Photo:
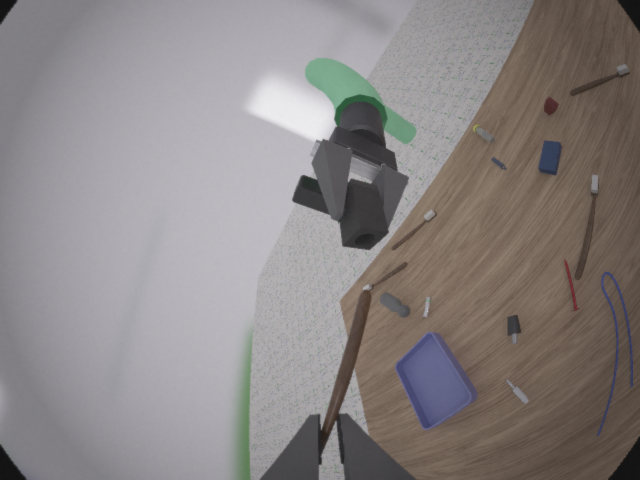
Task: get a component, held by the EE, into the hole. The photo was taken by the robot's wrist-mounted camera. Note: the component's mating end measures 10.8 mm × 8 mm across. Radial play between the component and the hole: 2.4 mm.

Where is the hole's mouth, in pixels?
[365, 239]
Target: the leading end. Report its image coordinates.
[366, 291]
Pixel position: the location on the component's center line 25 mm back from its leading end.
[357, 329]
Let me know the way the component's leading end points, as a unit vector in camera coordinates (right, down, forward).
[0.30, -0.79, 0.54]
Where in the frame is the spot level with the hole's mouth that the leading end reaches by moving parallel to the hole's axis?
[360, 245]
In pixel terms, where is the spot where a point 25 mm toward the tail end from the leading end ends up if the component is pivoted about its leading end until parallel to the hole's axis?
[371, 330]
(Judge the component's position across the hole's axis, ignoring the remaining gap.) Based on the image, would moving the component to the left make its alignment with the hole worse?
Yes
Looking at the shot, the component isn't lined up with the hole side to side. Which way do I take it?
Right
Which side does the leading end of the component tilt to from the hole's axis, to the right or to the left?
Right
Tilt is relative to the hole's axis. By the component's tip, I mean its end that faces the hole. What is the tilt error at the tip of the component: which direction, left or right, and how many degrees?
Right, 19°
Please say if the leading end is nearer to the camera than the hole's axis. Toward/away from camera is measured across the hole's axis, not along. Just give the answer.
No
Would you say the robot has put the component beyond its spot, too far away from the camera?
Yes
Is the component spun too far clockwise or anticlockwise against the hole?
anticlockwise
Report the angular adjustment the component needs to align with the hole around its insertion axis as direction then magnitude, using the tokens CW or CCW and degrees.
CW 20
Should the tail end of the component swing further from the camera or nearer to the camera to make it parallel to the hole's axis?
Further
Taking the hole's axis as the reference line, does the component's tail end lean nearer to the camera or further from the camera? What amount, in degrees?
7° nearer
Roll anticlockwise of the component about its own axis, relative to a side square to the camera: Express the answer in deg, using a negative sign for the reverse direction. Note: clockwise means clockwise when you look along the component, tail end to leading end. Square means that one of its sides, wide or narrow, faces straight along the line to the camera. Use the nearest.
-6
